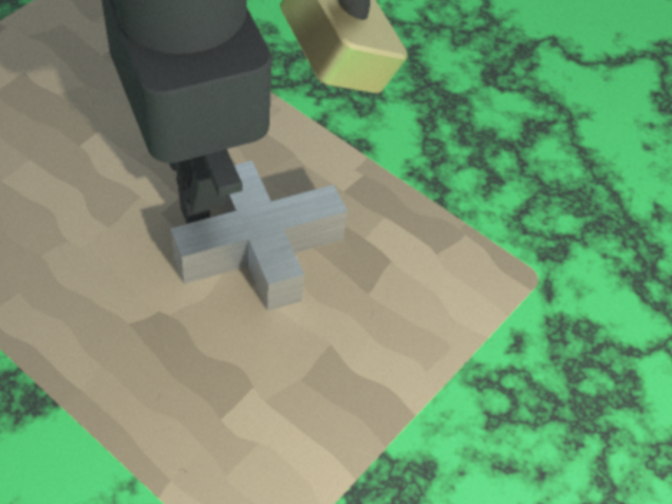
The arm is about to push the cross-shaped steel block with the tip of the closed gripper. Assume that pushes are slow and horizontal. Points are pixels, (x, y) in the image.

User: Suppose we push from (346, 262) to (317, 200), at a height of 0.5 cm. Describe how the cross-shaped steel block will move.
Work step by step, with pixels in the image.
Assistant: In the image, it goes mostly up.
The center of mass is at (259, 234). Projected to the push's height, it's at (259, 242).
The push's line passes right of the center of mass.
Pushing up, right of the center of mass, turns it counterclockwise.
Answer: It slides, and turns counterclockwise by about 35° (seen from above).
